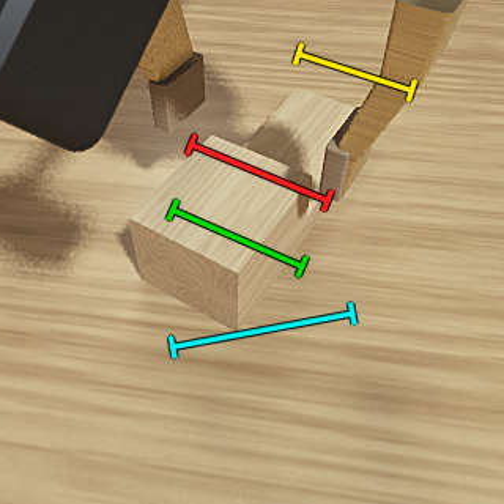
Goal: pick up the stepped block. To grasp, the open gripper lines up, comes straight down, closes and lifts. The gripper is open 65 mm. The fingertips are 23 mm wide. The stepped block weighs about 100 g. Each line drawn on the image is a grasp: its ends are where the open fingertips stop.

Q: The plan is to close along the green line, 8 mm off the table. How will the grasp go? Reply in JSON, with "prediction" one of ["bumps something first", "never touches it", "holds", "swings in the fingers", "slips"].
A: {"prediction": "holds"}
